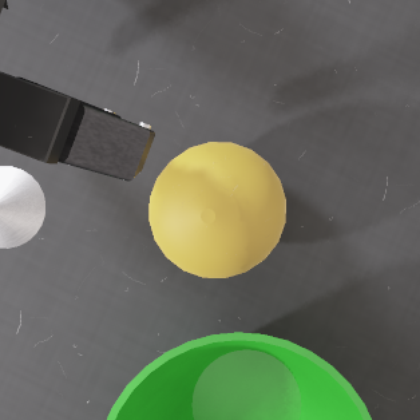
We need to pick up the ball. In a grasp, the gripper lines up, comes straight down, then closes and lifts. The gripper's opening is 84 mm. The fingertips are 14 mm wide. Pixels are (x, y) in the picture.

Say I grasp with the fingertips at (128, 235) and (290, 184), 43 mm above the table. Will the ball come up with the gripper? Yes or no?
Yes
